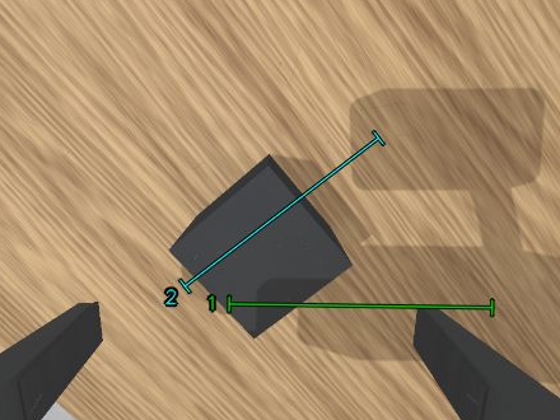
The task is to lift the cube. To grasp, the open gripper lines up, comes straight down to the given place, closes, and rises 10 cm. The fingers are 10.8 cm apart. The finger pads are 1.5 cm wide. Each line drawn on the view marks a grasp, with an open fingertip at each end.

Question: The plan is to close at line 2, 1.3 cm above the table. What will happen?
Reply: It's held firmly, and lifts cleanly.
